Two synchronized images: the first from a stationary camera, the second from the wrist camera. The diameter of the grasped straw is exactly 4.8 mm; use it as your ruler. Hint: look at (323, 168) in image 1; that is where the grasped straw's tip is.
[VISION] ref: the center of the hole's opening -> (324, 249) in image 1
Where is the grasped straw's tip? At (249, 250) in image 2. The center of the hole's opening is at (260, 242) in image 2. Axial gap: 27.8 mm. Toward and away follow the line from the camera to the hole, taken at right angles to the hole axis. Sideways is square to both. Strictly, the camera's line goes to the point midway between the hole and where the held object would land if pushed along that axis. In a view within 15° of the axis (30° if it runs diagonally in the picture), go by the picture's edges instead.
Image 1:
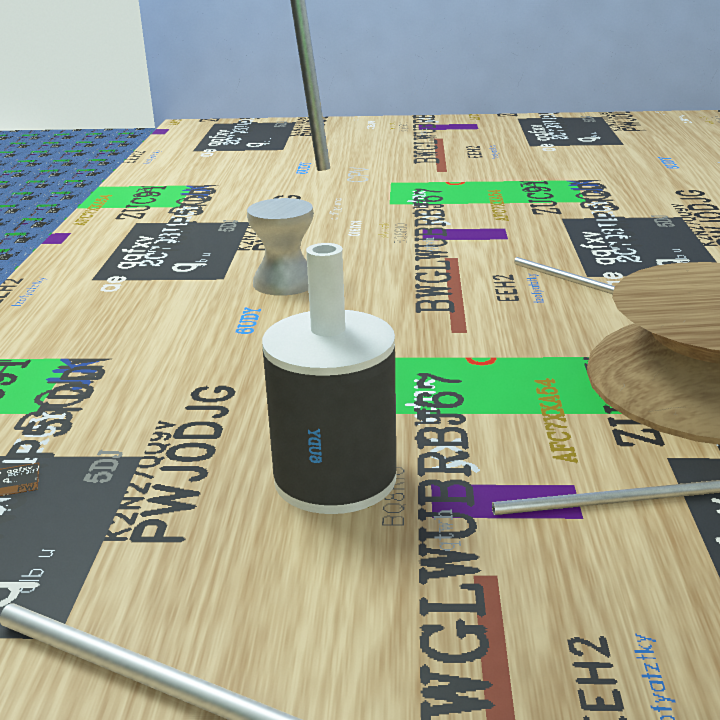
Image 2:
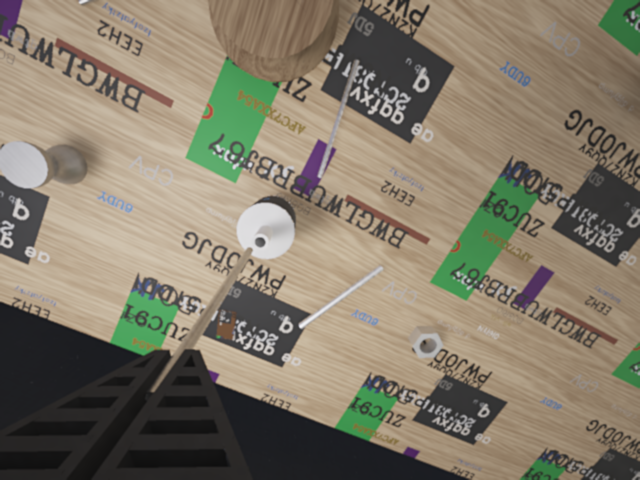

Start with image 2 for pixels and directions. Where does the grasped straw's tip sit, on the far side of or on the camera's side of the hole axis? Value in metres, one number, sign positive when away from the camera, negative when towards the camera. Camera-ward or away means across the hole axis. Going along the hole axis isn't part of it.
-0.001
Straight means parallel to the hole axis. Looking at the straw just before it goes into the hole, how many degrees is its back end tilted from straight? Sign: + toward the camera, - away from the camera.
-6°
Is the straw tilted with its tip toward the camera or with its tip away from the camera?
It's tilted 6° with its tip toward the camera.
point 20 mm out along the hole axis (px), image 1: (321, 194)
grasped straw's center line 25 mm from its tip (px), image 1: (312, 94)
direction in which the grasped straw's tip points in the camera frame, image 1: [0.13, 0.89, 0.43]
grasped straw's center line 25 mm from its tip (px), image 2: (238, 266)
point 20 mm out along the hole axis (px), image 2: (255, 250)
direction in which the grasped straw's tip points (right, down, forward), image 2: [0.01, -0.34, 0.94]
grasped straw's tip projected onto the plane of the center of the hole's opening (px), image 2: (256, 239)
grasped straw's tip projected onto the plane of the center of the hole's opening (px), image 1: (327, 245)
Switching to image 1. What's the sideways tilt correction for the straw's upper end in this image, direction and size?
Right, 6°
